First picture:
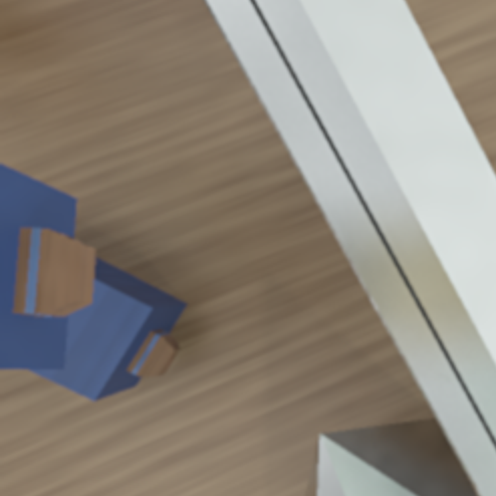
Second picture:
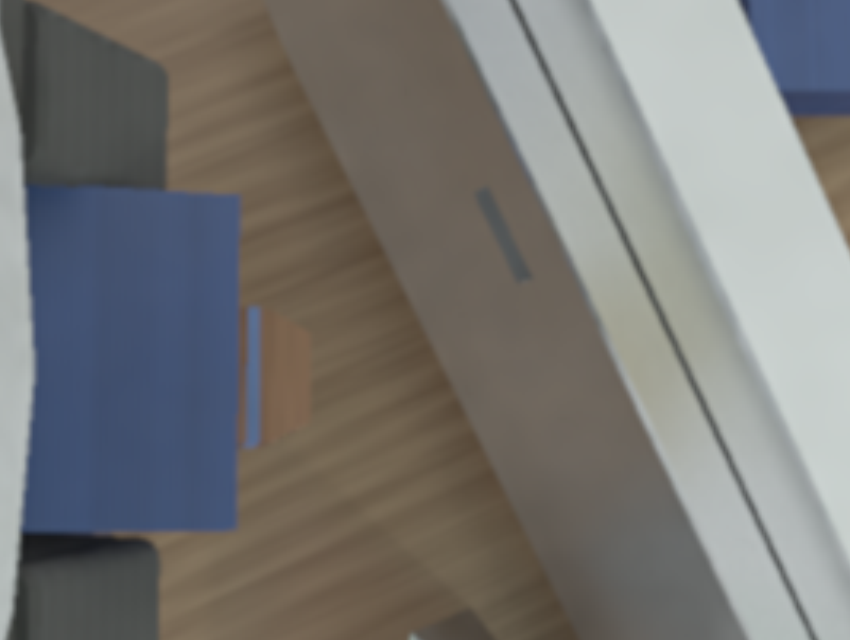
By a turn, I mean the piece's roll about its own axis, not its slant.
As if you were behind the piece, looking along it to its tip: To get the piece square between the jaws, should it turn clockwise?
yes
